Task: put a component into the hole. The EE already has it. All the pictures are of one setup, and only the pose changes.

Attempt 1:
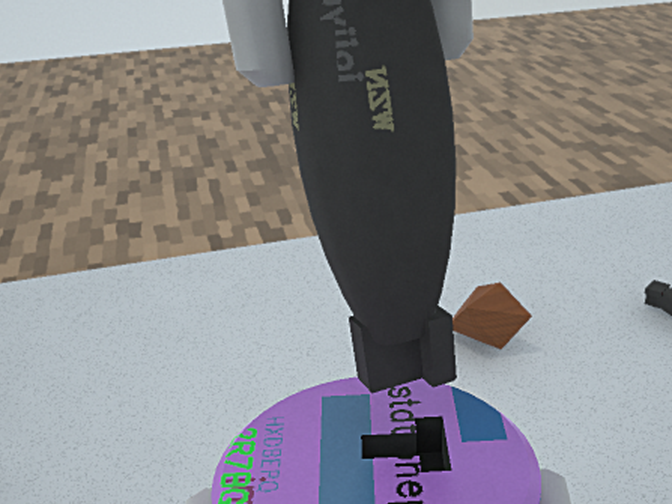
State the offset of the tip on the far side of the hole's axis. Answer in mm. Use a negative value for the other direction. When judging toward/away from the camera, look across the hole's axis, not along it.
5.6
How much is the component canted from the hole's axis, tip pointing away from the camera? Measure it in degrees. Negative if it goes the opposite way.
-8
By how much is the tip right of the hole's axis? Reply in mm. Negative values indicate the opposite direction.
-0.1
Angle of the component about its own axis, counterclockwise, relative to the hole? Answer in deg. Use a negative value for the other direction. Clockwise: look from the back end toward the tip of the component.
21
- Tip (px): [401, 376]

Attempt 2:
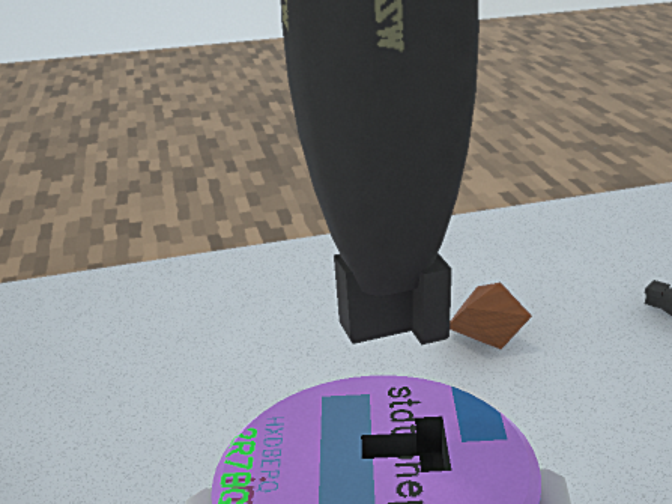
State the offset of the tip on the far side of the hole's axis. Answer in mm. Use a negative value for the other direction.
-0.3
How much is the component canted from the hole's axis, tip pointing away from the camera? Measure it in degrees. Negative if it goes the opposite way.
2
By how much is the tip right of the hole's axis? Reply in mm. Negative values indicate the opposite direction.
-1.7
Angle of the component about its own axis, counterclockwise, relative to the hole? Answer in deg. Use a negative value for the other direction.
18
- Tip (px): [388, 325]

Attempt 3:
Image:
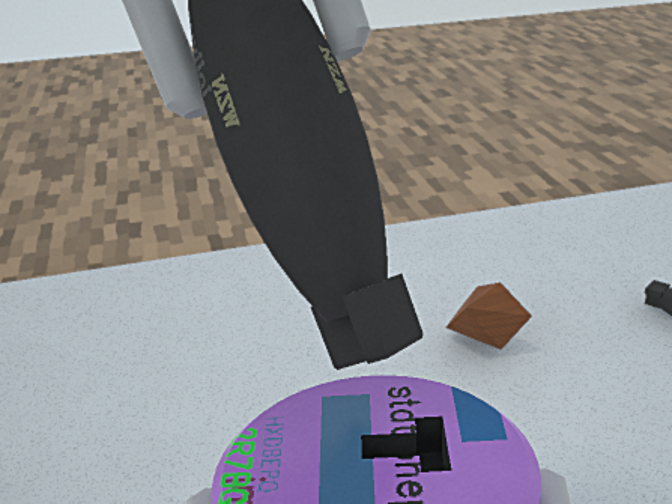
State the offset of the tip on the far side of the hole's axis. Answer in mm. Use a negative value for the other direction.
10.4
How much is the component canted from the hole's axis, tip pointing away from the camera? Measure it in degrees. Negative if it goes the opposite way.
-27
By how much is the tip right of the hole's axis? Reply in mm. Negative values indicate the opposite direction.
-4.2
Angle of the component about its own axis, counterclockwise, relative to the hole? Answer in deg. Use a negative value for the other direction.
-27
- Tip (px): [374, 357]
